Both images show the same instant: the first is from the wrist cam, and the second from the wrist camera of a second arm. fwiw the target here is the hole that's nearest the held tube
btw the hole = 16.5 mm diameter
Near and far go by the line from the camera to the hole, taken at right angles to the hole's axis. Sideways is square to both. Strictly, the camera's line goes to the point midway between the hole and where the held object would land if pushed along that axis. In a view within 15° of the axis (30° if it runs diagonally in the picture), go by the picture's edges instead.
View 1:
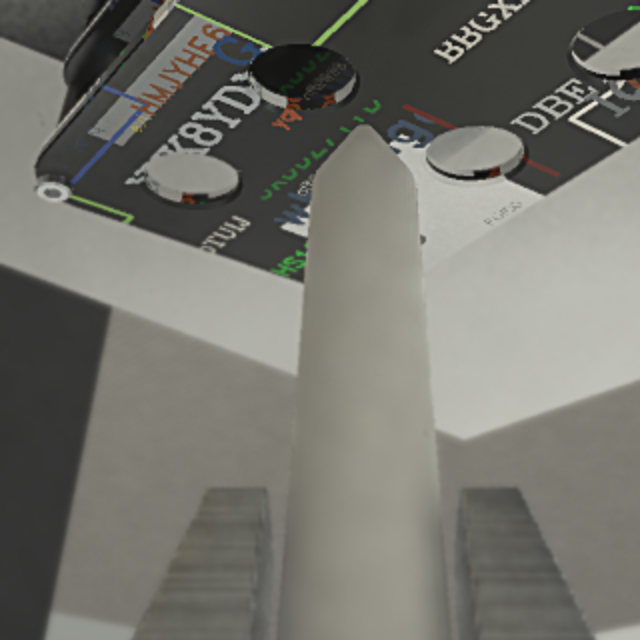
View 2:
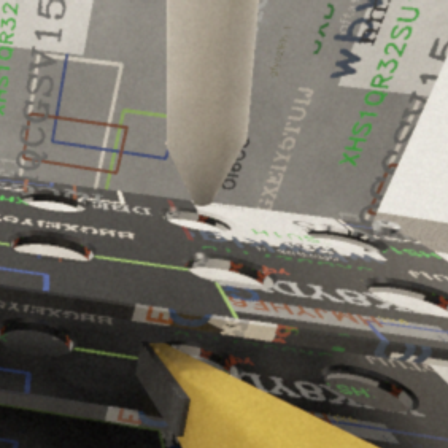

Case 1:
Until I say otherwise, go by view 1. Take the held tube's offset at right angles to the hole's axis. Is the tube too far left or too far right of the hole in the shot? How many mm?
Right, 9.6 mm

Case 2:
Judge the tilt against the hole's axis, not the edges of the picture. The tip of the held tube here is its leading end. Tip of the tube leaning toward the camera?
No

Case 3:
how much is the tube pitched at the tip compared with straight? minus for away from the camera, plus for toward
-20°

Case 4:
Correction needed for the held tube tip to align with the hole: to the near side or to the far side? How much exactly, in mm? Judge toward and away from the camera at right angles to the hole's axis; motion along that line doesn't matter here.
far side, 2.0 mm
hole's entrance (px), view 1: x=301, y=82
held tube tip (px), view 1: x=364, y=134
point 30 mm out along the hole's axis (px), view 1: x=289, y=266
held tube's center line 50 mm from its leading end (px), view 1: x=364, y=447
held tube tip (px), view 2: x=203, y=202
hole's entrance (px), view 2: x=229, y=270
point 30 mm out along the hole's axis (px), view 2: x=285, y=107
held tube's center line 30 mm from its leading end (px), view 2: x=210, y=38
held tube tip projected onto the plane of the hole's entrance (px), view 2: x=187, y=253
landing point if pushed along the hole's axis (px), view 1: x=364, y=75

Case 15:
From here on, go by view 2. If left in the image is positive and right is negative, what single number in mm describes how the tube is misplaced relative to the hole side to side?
+8.6 mm

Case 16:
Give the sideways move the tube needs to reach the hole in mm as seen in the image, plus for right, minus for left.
+8.6 mm
